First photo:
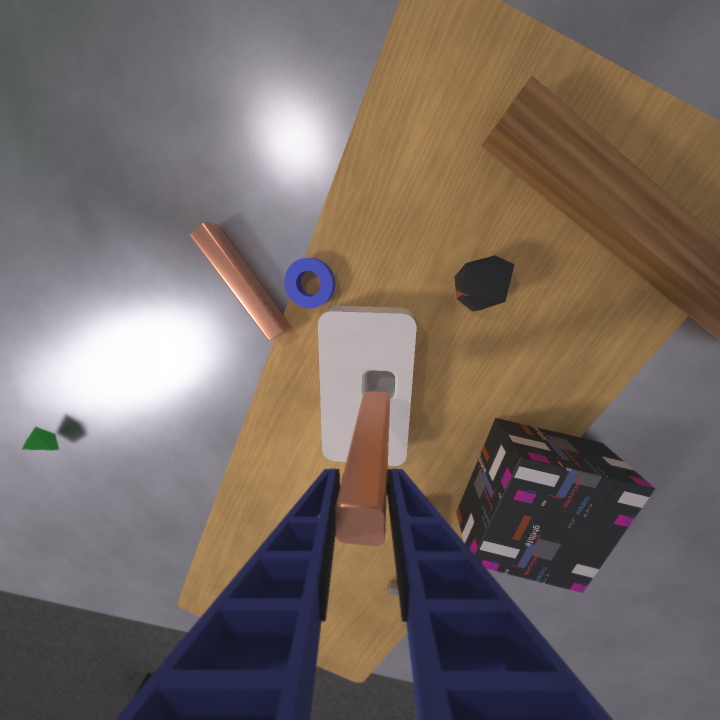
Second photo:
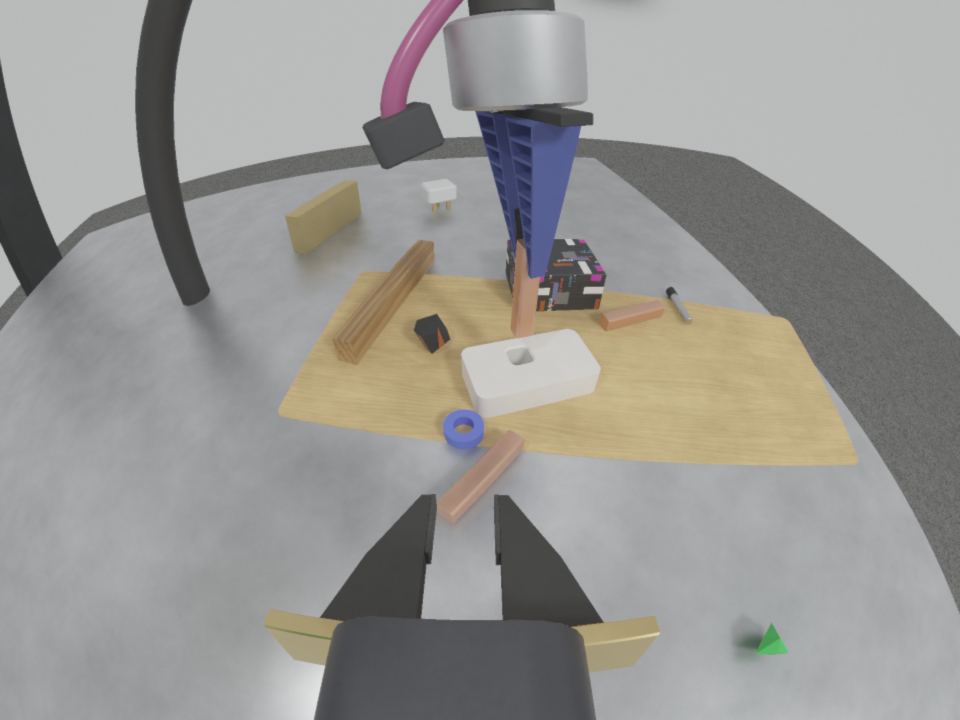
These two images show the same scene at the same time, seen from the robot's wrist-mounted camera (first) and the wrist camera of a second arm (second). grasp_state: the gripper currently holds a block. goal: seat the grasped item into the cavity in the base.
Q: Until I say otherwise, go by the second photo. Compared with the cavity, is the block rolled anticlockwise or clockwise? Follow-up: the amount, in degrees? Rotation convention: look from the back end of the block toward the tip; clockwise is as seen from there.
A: anticlockwise, 1°
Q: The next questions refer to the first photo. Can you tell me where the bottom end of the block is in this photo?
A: [376, 403]
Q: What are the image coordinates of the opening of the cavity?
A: [379, 386]
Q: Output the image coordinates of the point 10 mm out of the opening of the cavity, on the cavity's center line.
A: [378, 393]
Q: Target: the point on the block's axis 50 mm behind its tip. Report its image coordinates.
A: [367, 468]
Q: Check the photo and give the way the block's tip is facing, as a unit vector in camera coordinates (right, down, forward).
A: [0.11, -0.32, 0.94]
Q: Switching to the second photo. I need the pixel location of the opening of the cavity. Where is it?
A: [519, 354]
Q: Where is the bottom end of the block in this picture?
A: [521, 331]
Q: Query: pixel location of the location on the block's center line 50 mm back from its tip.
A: [527, 275]
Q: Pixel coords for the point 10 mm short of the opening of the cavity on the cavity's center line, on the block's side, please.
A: [520, 345]
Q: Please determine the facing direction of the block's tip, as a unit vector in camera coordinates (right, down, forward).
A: [-0.01, 0.72, 0.70]
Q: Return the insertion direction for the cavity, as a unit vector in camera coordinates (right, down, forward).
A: [-0.01, 0.72, 0.69]
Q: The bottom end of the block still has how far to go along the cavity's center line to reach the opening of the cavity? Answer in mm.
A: 24.7 mm
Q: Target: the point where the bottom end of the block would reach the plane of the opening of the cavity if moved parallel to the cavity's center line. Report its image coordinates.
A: [519, 355]
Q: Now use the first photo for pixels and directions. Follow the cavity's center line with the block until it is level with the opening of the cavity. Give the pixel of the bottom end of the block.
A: [378, 384]
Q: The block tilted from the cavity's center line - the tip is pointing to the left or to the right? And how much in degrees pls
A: 0°
